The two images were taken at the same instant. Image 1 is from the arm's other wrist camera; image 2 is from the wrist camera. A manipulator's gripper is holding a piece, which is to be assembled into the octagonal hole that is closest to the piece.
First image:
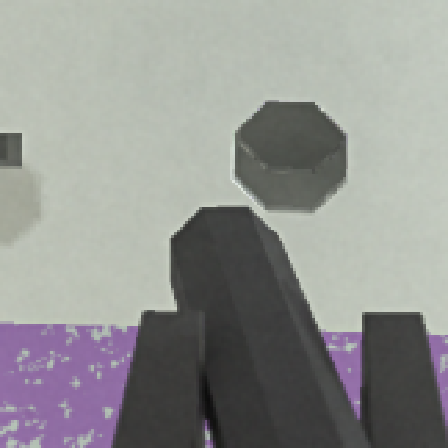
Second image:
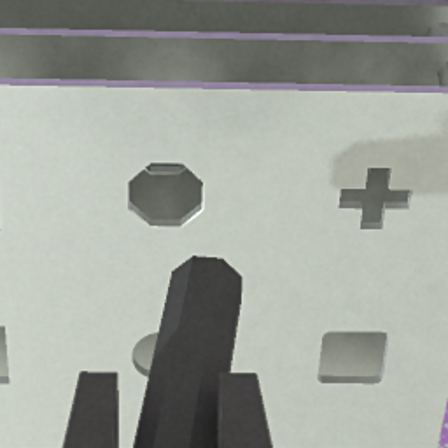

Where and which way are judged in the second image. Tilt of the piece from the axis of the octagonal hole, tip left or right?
Right
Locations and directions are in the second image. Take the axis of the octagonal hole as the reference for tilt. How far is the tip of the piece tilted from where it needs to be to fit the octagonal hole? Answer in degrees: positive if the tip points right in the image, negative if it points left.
+8°
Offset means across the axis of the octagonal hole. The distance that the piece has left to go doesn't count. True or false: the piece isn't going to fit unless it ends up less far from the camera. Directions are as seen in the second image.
False
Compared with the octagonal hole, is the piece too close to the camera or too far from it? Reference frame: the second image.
Too close
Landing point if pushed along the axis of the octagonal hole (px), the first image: (237, 182)
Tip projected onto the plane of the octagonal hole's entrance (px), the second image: (200, 181)
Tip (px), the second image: (206, 286)
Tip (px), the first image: (225, 259)
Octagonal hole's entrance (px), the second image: (166, 196)
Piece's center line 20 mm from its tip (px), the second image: (190, 371)
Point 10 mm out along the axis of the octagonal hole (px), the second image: (167, 230)
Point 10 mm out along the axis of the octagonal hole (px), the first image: (288, 181)
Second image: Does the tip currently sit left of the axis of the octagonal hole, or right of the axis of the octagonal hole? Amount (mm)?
5.8 mm right
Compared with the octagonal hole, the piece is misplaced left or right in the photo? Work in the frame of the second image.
Right
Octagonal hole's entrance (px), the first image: (289, 157)
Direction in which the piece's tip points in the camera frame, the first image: [-0.15, -0.37, 0.92]
